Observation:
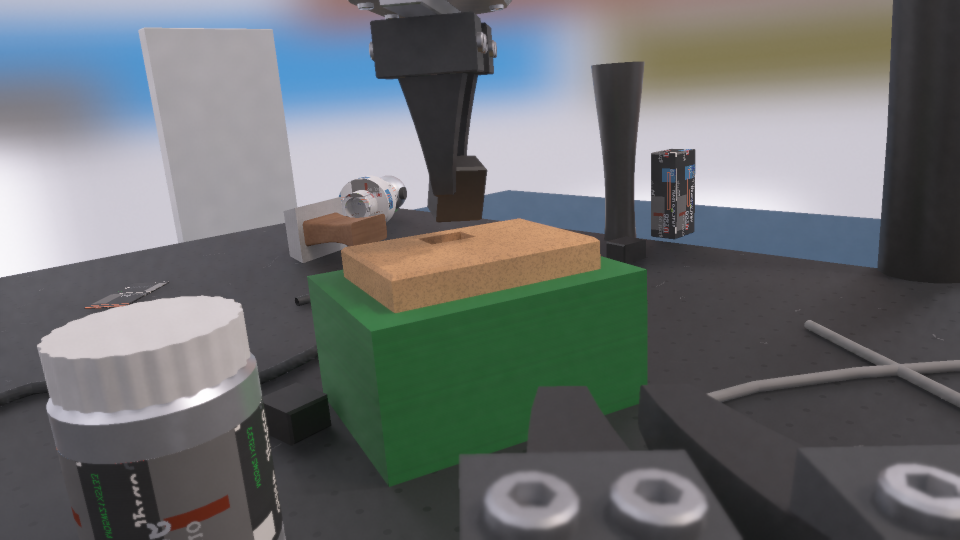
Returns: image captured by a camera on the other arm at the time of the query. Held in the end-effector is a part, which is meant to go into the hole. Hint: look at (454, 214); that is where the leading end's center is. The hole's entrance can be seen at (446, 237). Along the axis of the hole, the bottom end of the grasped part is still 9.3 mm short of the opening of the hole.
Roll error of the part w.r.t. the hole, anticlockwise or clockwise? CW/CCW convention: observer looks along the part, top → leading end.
clockwise

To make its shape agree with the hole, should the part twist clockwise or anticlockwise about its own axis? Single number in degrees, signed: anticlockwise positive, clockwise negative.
9

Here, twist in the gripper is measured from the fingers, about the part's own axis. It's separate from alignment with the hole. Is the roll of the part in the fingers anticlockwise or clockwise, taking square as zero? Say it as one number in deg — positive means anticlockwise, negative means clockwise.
26

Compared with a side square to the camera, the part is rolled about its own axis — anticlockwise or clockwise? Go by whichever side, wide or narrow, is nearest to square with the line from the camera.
anticlockwise

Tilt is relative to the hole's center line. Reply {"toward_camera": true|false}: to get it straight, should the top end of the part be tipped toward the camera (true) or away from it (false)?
{"toward_camera": false}

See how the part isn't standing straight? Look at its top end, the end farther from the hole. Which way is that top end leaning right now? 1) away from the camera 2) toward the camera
2

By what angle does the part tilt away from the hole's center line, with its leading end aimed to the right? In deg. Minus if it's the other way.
-9
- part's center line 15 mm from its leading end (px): (457, 176)
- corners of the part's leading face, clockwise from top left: (430, 209), (469, 207), (478, 220), (437, 222)
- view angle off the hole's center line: 78°
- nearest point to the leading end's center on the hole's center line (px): (444, 213)
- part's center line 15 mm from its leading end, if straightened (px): (450, 174)
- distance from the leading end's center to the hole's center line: 5.8 mm
